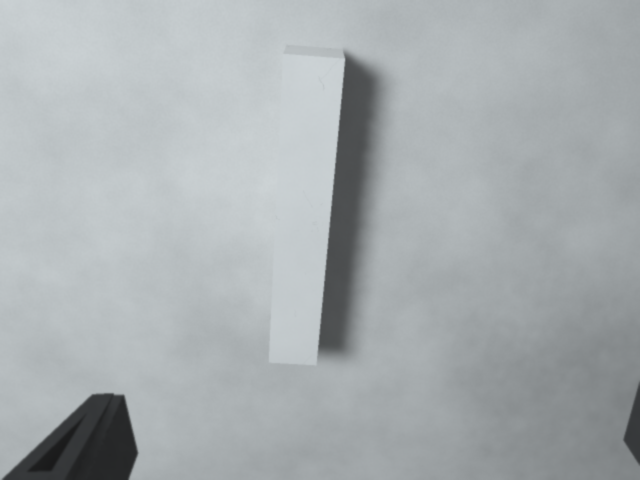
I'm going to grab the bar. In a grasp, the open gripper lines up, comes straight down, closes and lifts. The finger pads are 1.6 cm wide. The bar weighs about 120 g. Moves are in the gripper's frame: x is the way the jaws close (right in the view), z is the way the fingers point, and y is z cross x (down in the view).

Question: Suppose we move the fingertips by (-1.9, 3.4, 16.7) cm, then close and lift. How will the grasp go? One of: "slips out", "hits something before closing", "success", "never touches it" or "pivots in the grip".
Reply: success

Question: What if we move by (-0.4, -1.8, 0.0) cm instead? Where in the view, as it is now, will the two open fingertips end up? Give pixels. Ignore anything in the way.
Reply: (93, 353) and (627, 338)

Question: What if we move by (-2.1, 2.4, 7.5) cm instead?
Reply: (147, 317) and (442, 308)
